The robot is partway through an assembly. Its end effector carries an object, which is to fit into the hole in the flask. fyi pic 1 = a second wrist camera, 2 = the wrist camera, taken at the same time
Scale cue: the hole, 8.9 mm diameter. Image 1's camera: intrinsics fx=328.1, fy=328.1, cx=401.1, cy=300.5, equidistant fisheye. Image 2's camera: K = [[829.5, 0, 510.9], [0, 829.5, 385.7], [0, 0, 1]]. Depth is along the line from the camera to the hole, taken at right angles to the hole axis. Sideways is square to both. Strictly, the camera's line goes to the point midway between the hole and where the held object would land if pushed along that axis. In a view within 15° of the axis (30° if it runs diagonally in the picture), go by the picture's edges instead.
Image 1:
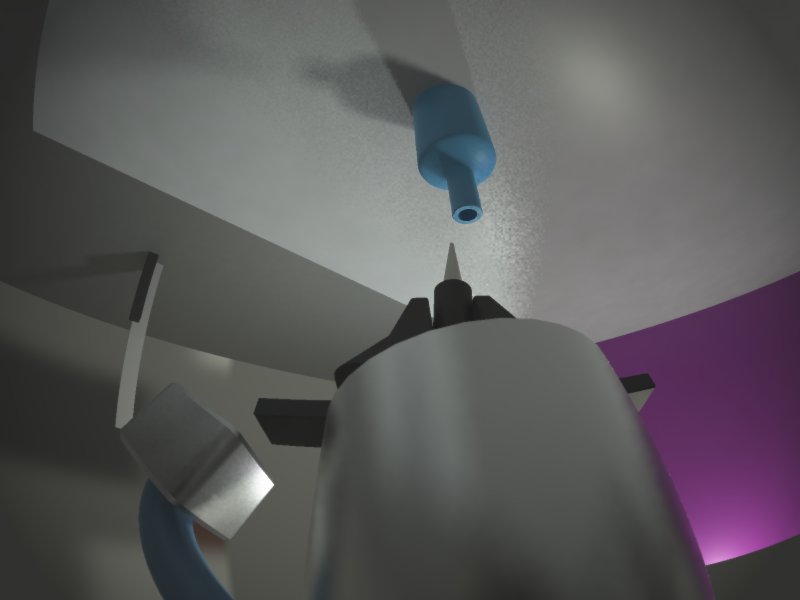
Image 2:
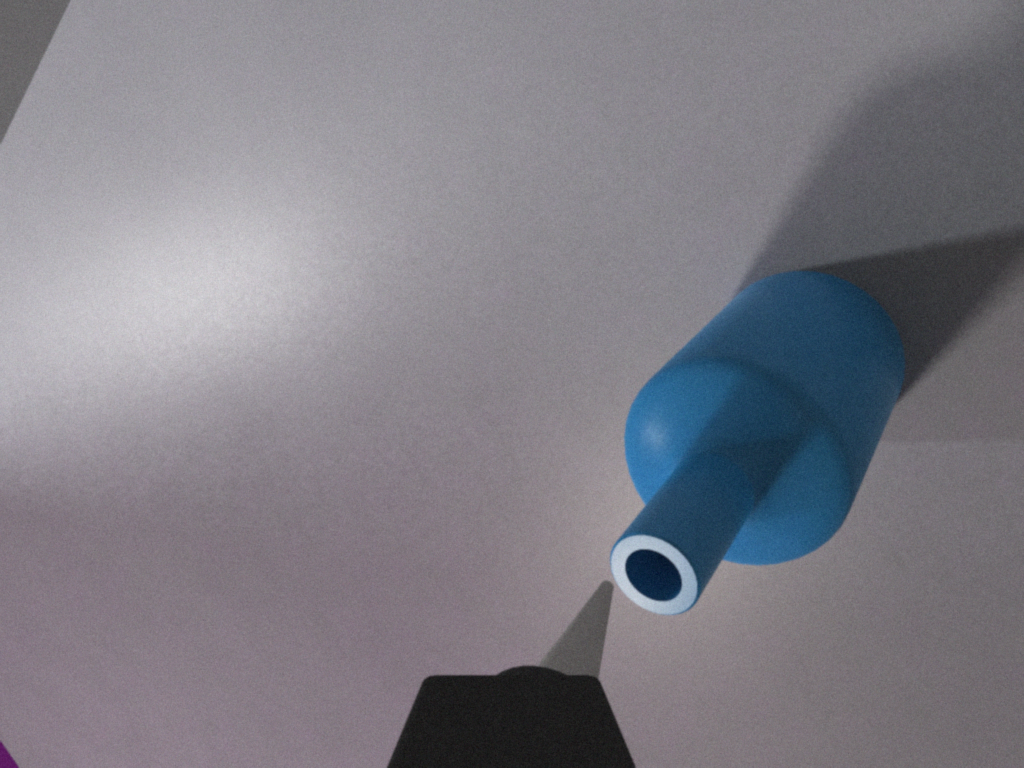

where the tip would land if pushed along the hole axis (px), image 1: (447, 215)
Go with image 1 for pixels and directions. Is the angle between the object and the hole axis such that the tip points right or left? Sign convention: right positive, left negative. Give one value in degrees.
3.3
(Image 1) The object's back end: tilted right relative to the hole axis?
no
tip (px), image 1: (451, 243)
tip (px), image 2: (607, 586)
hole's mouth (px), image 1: (467, 215)
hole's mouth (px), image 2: (653, 575)
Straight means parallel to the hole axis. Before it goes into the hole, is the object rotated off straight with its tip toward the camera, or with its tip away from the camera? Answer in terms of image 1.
It's rotated with its tip away from the camera.
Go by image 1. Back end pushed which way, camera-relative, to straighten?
Away from the camera.
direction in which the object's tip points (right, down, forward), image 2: [0.34, -0.33, 0.88]
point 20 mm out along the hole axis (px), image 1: (474, 252)
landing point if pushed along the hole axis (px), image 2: (655, 523)
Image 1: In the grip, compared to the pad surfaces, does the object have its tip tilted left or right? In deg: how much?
right, 6.0 deg
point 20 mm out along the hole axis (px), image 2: (590, 664)
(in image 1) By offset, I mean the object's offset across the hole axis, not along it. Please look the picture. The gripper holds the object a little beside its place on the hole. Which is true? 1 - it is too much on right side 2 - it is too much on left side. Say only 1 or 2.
2
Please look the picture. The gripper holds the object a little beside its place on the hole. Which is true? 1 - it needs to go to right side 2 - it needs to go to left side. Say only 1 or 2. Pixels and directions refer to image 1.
1
